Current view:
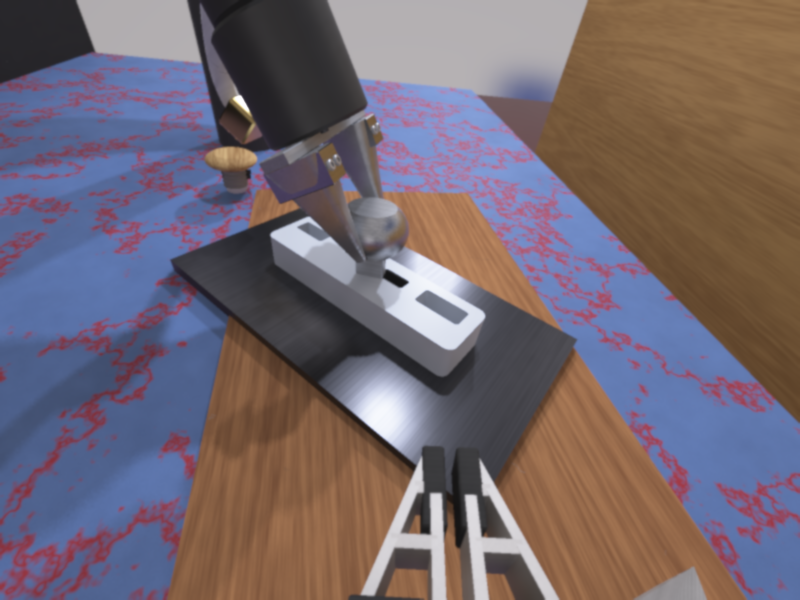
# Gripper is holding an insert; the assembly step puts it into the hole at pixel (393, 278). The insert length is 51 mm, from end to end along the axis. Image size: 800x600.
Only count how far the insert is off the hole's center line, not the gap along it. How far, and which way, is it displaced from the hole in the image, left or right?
16.9 mm left

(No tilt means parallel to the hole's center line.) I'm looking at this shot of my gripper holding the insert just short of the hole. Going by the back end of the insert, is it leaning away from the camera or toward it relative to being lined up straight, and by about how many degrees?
Away from the camera, 3°

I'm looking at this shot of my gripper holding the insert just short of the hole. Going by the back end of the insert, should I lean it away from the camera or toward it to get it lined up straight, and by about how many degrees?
Toward the camera, 3°

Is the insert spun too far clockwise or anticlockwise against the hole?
anticlockwise

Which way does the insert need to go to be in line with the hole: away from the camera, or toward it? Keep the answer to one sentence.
It needs to go toward the camera.

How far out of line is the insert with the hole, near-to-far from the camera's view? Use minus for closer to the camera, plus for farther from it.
+2.5 mm

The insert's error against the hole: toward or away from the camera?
Away

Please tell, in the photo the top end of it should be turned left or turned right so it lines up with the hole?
right
